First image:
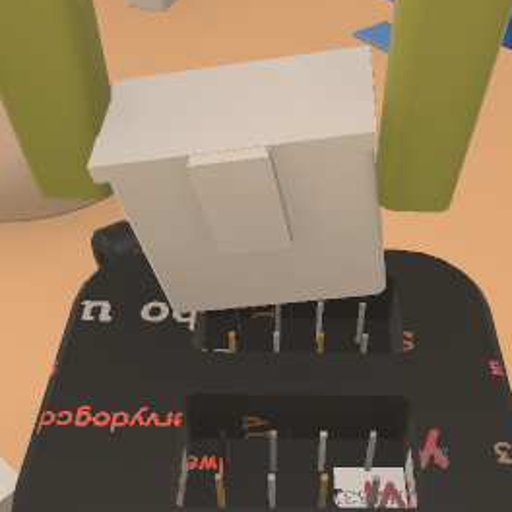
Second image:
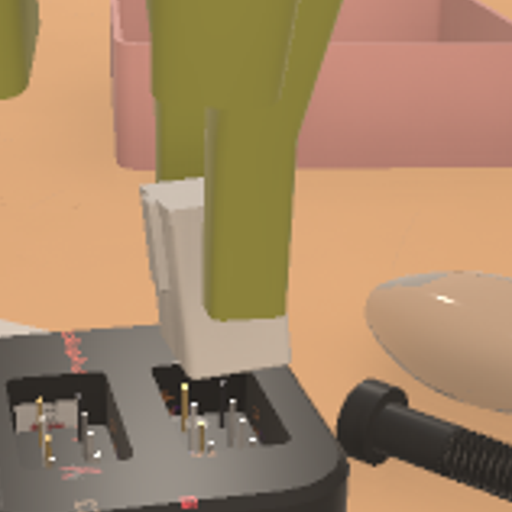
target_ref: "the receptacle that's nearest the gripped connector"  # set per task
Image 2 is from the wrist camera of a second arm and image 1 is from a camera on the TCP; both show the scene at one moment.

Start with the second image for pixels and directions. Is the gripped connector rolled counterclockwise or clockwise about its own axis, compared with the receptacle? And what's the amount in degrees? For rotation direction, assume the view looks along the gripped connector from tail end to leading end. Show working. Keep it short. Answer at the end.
Across its leading end, its midline runs from (174, 356) to (271, 341)
Matched to the receptacle, that would run from (174, 357) to (270, 341)
So it's rolled about 2° clockwise
Final answer: Clockwise, 2 degrees
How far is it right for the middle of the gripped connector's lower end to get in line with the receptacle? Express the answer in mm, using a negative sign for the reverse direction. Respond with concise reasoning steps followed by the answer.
Leading end at (222, 349), receptacle at (217, 402)
Gap along the axis ≈ 7.4 mm
Pushed straight in, it lands at (222, 393)
Its miss has a component of 4.3 px right
Scale that way ≈ 6.79 px/mm
Offset = 4.3 / 6.79 = 0.6 mm
Final answer: -0.6
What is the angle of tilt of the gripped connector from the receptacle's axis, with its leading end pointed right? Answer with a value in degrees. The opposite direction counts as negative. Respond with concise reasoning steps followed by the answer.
Leading end at (222, 349)
10 mm back along its center line: (215, 282)
If it were straight, that would be at (224, 285)
The difference has a component of 8.9 px left
At about 7.0 px/mm, that's 8.9 / 7.0 = 1.3 mm
Its tail end leans asin(1.3 / 10) = 7° that way, so its leading end points right
Final answer: 7
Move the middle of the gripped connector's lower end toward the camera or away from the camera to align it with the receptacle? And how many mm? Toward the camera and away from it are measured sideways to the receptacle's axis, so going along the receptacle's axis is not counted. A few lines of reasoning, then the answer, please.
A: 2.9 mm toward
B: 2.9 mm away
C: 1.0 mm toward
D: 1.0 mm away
The second image: leading end at (222, 349), receptacle at (217, 402)
The first image: leading end at (279, 262), receptacle at (299, 310)
Let g be the gap along the axis, d the offset away from the second image's camera, and s the offset to the right in the second image
s ≈ 0.6 mm
In the second image it looks 7.9 mm out along the axis: 0.89 g + 0.46 d = 7.9
In the first image it looks -2.7 mm across the axis (right is positive): -0.97 d + 0.23 s = -2.7
Solving: g = 7.4 mm, d = 2.9 mm
Final answer: A
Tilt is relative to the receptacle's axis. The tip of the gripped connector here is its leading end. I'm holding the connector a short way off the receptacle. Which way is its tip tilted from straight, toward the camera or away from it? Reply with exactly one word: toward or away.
toward
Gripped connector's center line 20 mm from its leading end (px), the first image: (242, 132)
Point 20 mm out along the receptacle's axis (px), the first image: (301, 186)
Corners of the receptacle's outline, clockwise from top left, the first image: (201, 271), (395, 274), (406, 353), (190, 351)
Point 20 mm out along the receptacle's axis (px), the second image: (220, 276)
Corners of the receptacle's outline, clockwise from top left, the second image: (148, 366), (244, 358), (294, 443), (186, 454)
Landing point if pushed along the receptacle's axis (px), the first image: (279, 303)
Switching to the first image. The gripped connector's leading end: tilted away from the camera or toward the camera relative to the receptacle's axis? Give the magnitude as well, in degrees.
Away, 5 degrees
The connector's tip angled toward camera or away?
away
